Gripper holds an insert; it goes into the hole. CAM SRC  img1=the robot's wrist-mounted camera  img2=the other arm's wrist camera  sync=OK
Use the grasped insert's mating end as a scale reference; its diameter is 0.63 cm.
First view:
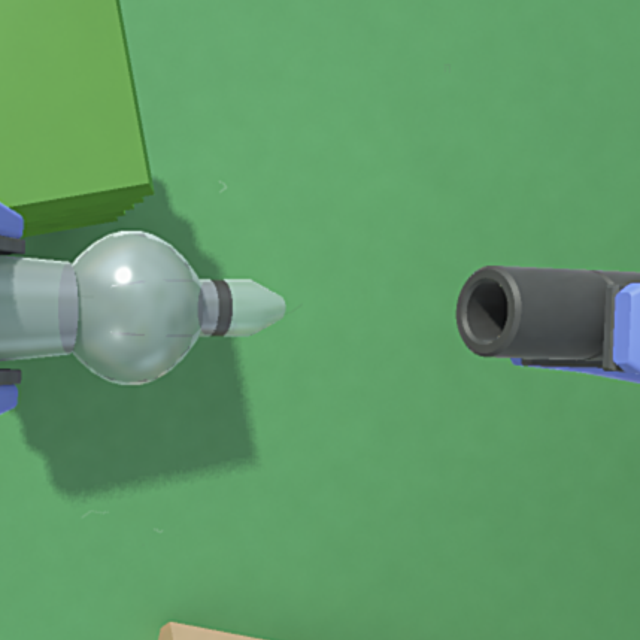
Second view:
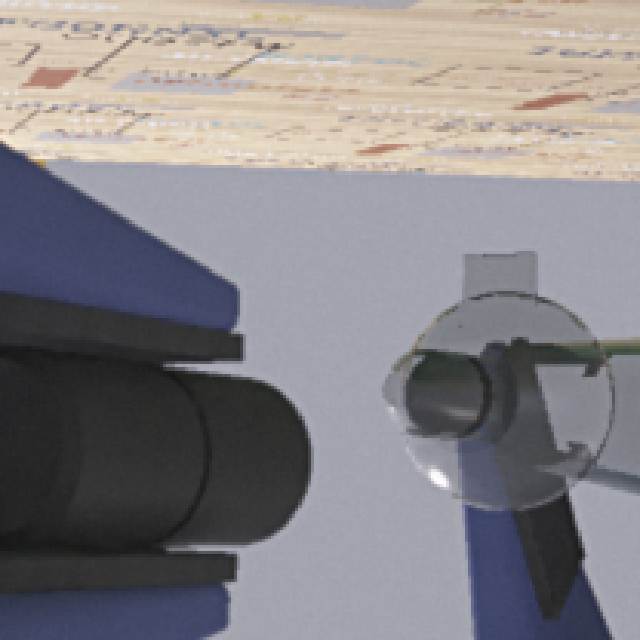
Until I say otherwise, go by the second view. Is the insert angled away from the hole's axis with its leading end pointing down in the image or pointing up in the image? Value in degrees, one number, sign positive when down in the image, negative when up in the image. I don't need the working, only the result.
1
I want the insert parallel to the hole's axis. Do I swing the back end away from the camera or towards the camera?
away
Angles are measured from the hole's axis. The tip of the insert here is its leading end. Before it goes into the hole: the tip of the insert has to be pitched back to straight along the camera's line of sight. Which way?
Toward the lens
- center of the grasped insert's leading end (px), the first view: [280, 307]
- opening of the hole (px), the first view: [484, 311]
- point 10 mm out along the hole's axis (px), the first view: [400, 308]
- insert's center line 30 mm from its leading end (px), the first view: [17, 308]
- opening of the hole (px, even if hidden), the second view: [240, 461]
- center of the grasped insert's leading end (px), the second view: [399, 390]
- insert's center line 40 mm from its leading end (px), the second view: [610, 412]
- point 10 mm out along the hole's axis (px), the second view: [318, 466]
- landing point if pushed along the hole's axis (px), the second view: [246, 368]
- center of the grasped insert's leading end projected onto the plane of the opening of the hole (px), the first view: [450, 314]
